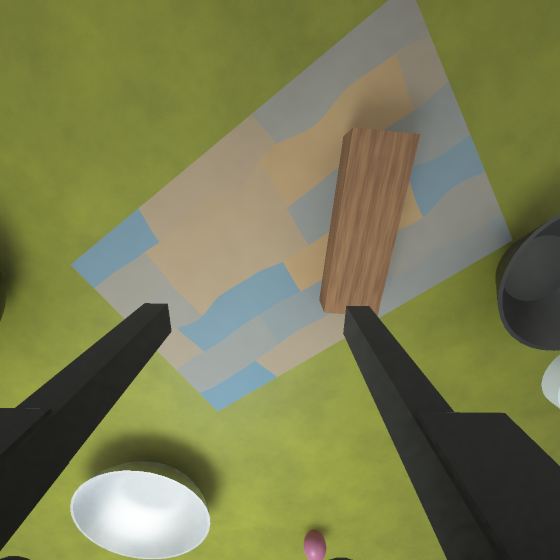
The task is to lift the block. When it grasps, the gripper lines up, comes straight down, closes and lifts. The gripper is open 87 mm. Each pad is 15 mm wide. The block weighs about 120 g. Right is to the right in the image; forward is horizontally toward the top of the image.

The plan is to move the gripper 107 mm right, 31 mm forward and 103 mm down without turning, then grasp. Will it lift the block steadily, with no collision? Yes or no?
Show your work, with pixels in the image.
Open fingertips: [340, 228] and [442, 229]
Their height above the table: 13 mm
Way in: a finger hits the block at [335, 238].
Answer: No
